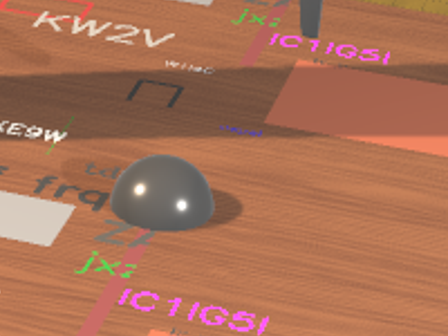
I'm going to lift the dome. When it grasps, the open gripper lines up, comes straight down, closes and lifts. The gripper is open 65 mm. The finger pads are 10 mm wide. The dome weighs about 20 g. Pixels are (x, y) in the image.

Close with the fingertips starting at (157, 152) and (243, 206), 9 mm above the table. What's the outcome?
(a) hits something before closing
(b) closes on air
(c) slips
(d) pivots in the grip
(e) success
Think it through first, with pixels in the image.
Way in: clear.
The fingers overlap it by 9 mm from their tips.
They meet a corner or a slope.
That's too steep for friction to hold.
Answer: c
